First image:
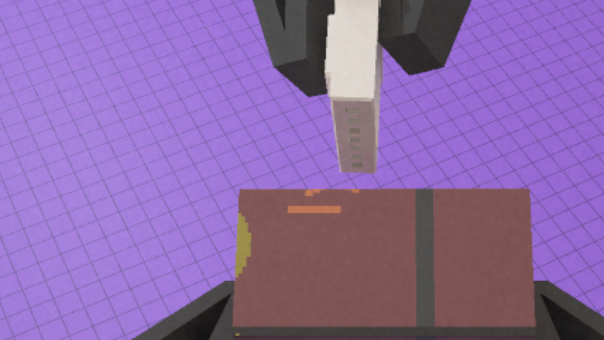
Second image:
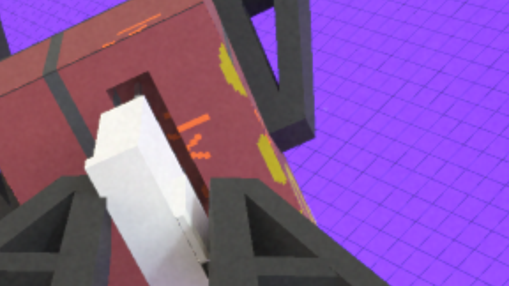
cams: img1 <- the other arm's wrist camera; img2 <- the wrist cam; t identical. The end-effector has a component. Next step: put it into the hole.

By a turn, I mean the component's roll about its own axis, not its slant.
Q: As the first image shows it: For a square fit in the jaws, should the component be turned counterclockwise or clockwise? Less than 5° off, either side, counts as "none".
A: counterclockwise
